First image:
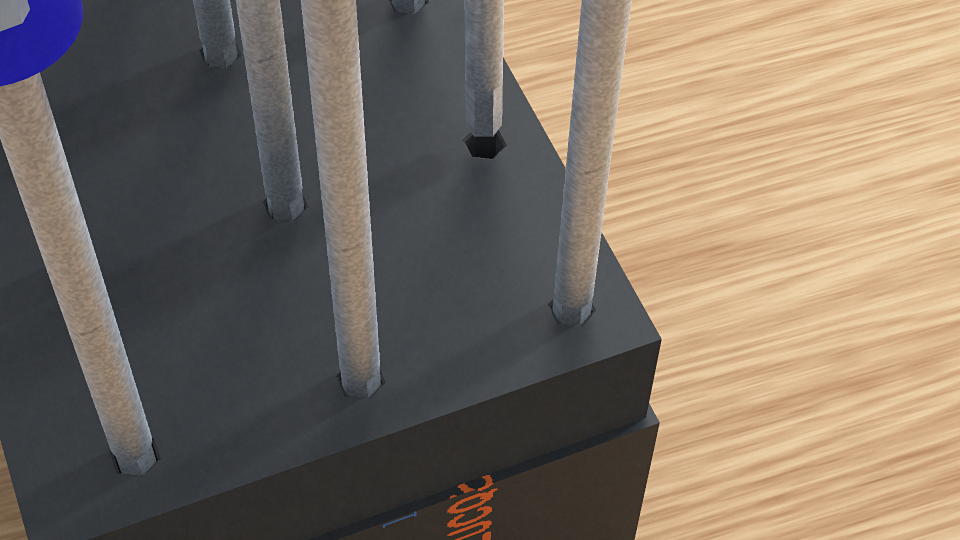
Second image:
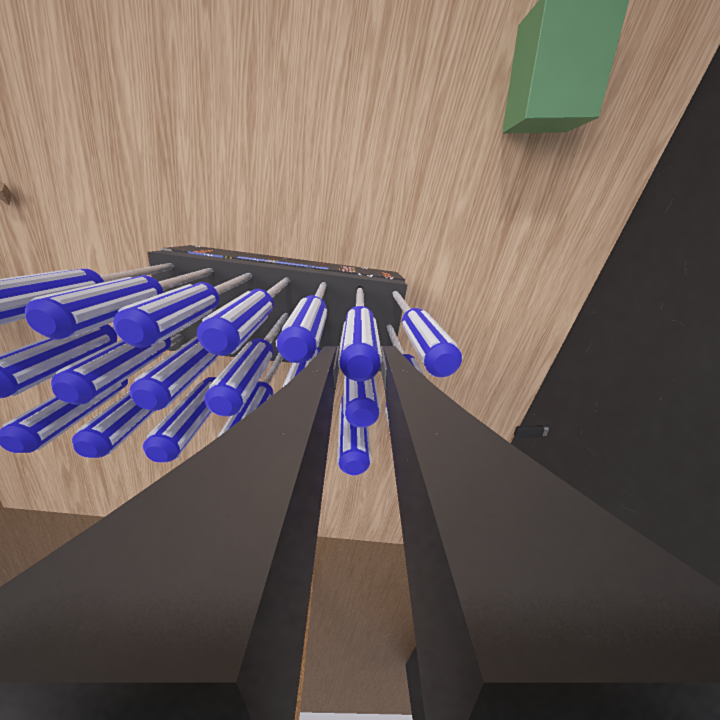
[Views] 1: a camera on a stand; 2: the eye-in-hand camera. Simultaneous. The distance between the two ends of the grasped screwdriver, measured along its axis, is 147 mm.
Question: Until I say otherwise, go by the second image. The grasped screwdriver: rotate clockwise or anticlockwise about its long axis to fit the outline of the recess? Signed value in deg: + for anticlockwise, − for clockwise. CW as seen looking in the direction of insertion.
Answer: -7
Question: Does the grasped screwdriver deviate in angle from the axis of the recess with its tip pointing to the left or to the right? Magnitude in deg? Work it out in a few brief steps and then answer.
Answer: Tip at (360, 290)
50 mm back along its center line: (360, 304)
If it were straight, that would be at (362, 304)
The difference has a component of 2.6 px to the left
At about 1.46 px/mm, that's 2.6 / 1.46 = 1.8 mm
Its back end leans asin(1.8 / 50) = 2° that way, so its tip points to the right
So: Right, 2°
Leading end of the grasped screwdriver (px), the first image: (483, 126)
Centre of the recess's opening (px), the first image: (484, 143)
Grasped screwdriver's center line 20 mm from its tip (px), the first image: (484, 25)
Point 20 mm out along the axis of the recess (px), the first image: (487, 48)
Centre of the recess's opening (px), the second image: (360, 289)
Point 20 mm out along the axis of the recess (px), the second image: (360, 294)
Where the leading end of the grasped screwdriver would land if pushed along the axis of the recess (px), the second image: (359, 289)
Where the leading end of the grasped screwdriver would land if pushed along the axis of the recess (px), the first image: (483, 142)
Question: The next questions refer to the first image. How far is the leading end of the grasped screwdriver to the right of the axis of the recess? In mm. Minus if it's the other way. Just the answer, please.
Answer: -0.2
